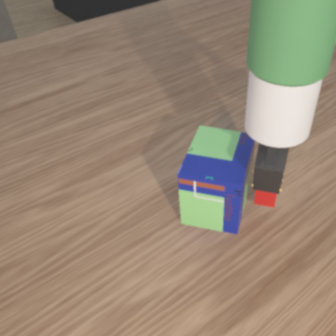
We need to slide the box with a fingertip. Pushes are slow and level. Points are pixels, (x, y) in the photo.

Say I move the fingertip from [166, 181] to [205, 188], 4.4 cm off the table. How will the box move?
It slides, and turns counterclockwise by about 15° (seen from above).
